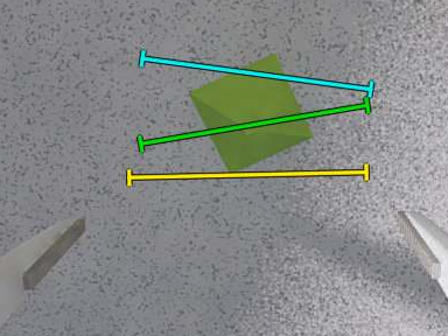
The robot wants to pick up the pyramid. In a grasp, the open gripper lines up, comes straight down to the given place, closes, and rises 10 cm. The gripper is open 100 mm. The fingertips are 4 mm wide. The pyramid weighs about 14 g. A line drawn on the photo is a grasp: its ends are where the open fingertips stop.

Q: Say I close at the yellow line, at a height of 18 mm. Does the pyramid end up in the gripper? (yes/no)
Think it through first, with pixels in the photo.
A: Open fingertips: (129, 177) and (366, 172)
Way in: clear.
Between the pads: nothing. They close 10 mm short of it.
Answer: no
